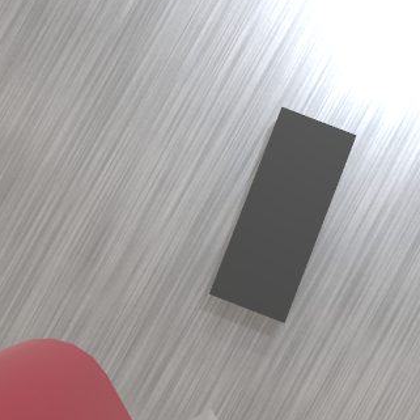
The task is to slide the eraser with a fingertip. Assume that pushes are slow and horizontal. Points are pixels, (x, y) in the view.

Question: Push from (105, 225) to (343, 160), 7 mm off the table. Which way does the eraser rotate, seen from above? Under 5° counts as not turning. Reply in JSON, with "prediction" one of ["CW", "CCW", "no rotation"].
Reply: {"prediction": "CW"}
